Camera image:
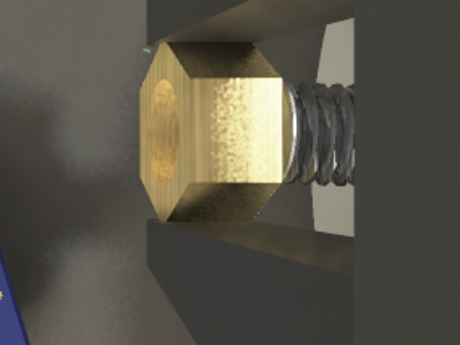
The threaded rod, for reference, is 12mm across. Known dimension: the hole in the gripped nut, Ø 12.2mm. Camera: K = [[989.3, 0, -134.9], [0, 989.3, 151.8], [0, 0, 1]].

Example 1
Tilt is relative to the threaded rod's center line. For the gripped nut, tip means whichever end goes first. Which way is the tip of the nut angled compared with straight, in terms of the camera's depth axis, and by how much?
Away from the camera, 4.4°
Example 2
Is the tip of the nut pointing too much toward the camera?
No
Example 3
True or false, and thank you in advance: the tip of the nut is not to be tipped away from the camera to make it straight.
True
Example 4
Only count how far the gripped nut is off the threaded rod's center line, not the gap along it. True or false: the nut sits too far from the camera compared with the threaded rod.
True
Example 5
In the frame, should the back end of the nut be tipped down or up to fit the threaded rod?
up
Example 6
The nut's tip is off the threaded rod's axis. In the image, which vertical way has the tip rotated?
Up
